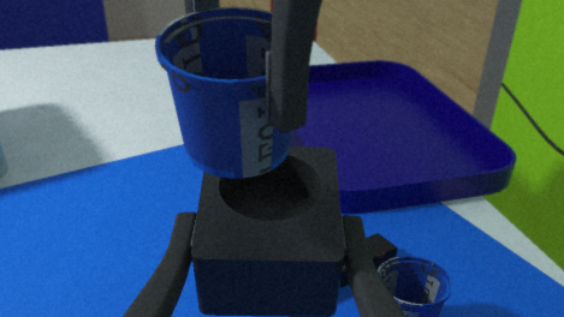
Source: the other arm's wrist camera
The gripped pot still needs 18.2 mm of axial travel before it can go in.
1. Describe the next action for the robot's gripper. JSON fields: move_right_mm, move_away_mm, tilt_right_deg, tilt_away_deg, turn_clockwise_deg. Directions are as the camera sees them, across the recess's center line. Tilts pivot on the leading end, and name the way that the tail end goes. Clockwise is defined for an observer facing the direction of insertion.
{"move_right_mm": 9.3, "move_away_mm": 4.0, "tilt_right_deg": 0, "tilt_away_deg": 0, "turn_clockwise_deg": 0}
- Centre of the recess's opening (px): [270, 184]
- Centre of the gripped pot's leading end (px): [237, 144]
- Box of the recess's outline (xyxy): [218, 153, 321, 220]
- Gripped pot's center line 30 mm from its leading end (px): [232, 43]
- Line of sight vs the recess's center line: 49°
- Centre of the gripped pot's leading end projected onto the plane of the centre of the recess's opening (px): [239, 193]
